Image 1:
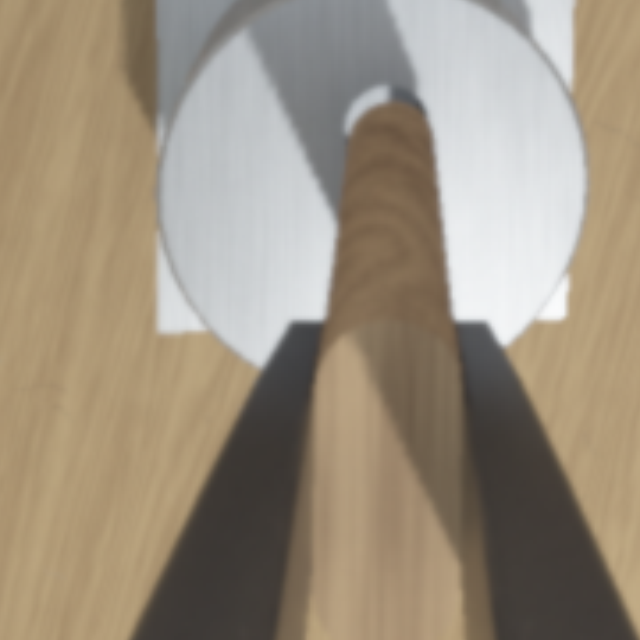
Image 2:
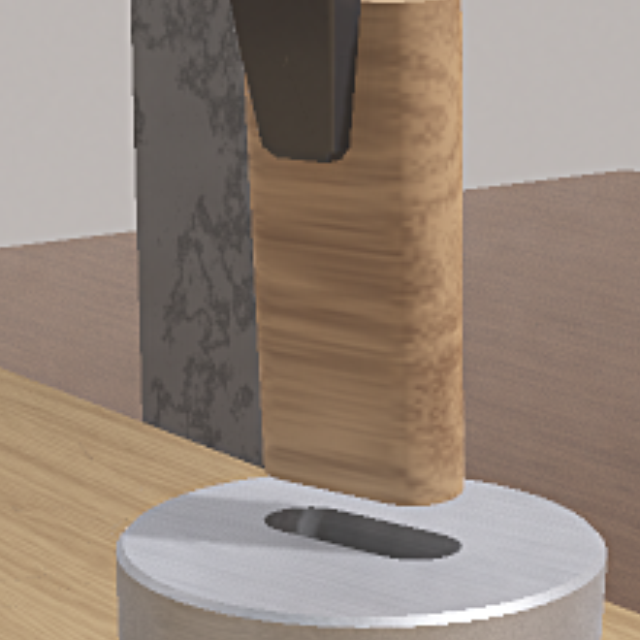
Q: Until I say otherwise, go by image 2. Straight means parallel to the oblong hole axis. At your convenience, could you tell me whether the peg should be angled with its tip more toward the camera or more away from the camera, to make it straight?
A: Toward
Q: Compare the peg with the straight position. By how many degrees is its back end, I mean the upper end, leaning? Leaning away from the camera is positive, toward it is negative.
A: -3°
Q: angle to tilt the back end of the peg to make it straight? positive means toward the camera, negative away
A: -3°
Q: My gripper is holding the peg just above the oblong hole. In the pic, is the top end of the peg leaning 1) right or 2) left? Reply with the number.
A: 2
